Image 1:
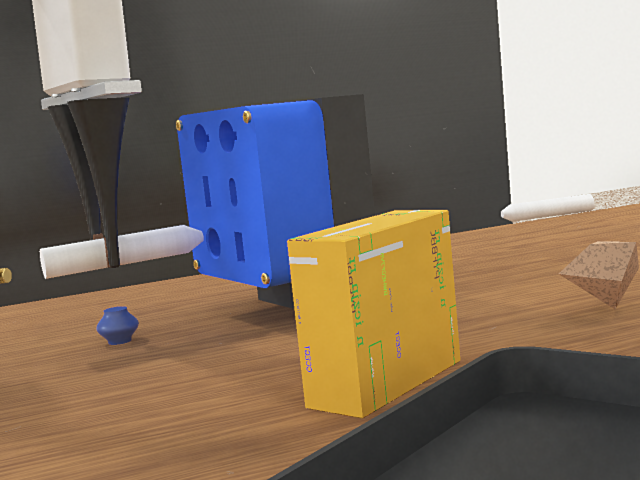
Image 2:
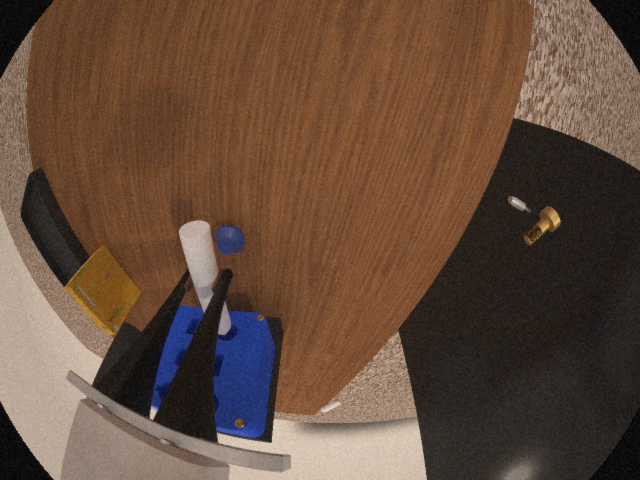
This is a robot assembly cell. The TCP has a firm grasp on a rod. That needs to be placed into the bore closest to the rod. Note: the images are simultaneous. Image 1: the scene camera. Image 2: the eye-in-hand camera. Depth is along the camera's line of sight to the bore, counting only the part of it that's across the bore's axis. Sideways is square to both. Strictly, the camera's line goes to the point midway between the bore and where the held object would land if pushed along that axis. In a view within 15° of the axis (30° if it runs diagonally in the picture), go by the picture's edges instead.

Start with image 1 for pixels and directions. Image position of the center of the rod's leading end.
(201, 236)
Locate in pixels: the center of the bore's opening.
(213, 243)
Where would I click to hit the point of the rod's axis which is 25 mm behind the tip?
(158, 243)
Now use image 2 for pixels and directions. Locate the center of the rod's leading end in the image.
(223, 331)
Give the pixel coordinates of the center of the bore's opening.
(227, 330)
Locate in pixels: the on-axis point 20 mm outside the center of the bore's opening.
(218, 315)
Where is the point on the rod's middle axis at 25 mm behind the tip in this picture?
(215, 310)
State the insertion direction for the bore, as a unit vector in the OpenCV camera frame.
[0.01, 0.83, 0.56]
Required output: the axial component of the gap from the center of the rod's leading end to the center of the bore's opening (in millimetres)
6 mm
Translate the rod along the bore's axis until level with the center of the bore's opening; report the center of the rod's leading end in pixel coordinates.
(225, 336)
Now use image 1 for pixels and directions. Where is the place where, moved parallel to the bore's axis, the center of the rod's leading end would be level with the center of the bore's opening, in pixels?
(212, 234)
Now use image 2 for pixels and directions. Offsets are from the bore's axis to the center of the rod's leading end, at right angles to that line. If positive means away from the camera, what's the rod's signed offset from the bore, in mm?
-4 mm
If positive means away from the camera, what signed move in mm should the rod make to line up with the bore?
+4 mm
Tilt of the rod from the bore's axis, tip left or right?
left
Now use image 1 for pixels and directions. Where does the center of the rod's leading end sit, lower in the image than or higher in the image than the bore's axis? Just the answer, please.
higher
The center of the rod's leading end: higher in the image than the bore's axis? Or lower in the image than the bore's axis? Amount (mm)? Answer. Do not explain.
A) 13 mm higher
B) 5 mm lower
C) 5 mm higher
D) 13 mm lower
C
